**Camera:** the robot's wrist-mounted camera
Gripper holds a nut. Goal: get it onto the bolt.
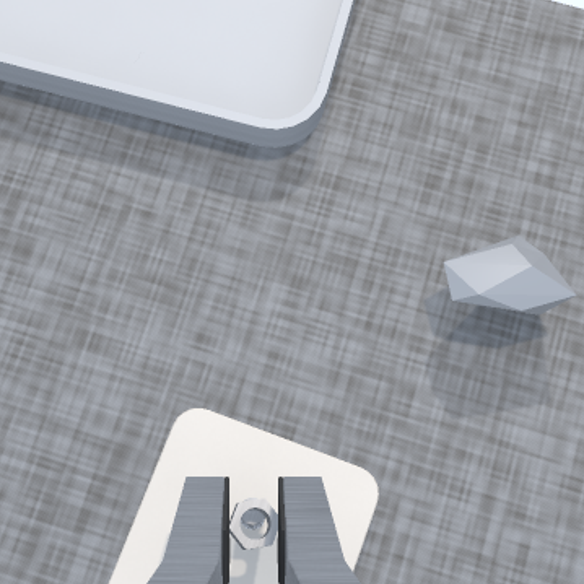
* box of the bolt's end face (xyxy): [238, 497, 266, 525]
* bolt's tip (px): (252, 511)
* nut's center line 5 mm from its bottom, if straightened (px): (252, 523)
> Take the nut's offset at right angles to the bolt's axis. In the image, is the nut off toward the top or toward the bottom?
Bottom
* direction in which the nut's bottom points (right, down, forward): [-0.14, 0.23, 0.96]
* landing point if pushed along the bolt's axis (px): (252, 525)
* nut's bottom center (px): (252, 525)
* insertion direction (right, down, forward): [0.00, 0.24, 0.97]
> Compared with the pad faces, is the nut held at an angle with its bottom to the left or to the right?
left
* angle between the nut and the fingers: 35.5°
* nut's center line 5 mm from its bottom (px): (255, 523)
